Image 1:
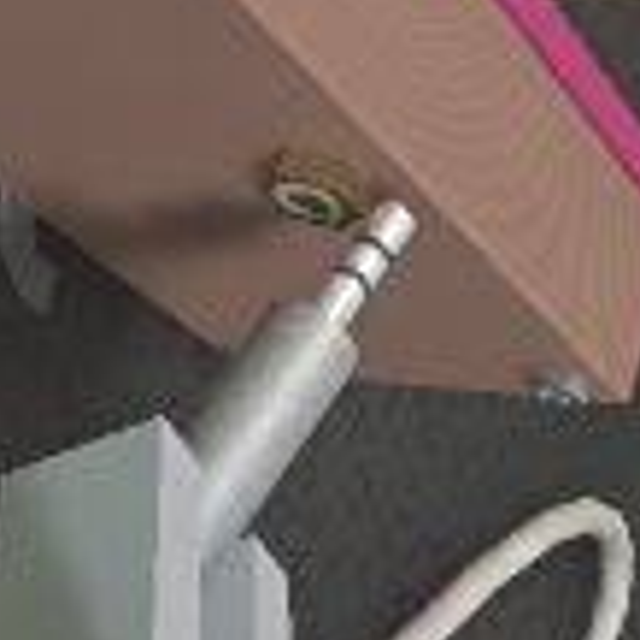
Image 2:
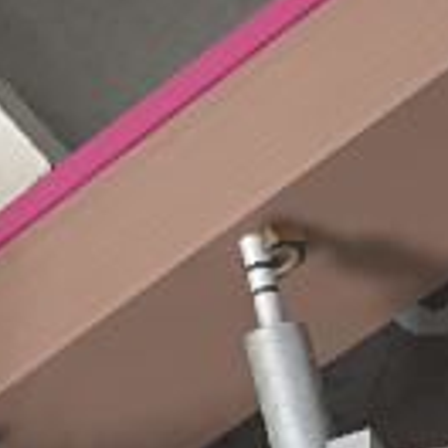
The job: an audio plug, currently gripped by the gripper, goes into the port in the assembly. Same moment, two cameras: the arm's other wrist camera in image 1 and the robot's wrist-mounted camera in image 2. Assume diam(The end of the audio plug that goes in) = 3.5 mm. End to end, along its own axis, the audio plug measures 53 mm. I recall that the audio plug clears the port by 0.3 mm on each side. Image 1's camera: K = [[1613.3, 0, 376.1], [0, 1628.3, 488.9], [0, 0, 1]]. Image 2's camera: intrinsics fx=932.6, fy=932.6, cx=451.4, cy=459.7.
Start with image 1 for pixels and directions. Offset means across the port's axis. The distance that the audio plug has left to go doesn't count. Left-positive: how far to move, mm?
7.7 mm
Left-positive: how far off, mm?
-7.7 mm
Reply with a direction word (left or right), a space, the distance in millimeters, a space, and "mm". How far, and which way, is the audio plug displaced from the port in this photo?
right 7.7 mm
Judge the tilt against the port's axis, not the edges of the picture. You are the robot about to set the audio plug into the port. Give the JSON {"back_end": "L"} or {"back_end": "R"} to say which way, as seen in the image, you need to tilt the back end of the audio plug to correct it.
{"back_end": "R"}
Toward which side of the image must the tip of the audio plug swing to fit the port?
Left
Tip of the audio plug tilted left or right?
Right
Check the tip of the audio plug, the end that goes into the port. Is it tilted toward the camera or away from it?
Away from it
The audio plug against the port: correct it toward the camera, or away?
away
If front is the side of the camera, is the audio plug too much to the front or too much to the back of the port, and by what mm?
Too much to the front, 5.8 mm.
